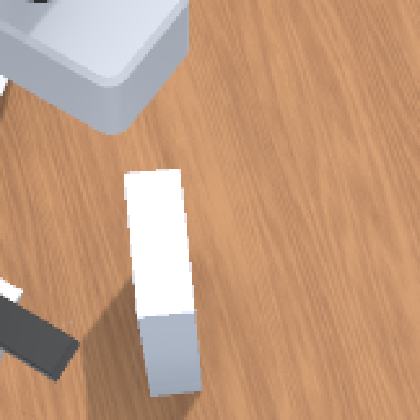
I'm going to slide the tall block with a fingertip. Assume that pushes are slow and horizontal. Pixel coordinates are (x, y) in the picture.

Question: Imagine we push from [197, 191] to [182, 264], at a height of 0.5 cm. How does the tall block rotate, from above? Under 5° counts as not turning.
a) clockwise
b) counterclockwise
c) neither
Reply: c
